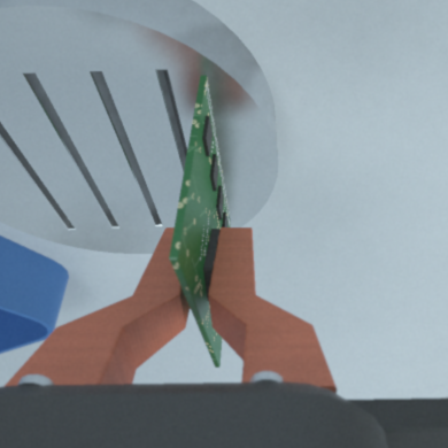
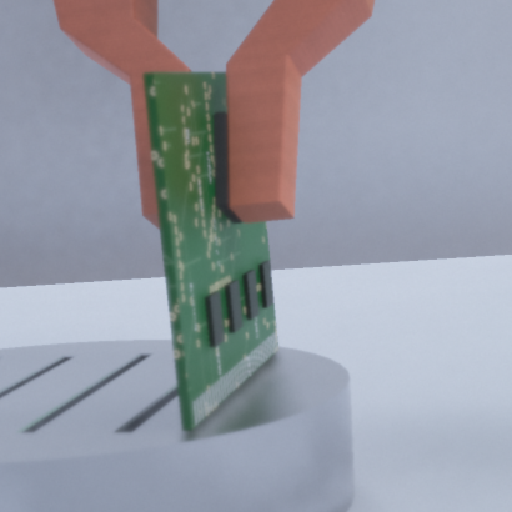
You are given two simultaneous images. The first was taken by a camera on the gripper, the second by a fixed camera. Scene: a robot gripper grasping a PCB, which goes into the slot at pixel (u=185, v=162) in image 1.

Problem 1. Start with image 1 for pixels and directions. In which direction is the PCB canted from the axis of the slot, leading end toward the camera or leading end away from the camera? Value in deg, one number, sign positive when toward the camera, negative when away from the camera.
0.6

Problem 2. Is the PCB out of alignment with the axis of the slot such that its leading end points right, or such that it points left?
right

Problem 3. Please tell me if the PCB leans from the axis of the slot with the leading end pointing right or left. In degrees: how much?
right, 2.5°
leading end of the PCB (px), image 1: [218, 164]
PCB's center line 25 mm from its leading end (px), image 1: [211, 230]
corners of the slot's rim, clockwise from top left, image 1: [157, 72], [167, 72], [204, 222], [198, 223]
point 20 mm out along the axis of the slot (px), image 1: [180, 214]
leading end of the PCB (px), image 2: [236, 385]
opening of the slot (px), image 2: [180, 386]
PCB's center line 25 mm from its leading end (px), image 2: [221, 241]
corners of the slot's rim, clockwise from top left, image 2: [117, 431], [218, 352], [230, 352], [131, 430]
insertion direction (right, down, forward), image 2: [0.07, 0.97, 0.21]
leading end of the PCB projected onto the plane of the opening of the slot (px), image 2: [236, 387]
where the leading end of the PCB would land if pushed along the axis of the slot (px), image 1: [218, 163]

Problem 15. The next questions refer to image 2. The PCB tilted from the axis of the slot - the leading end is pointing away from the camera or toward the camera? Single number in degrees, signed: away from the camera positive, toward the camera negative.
-0.6
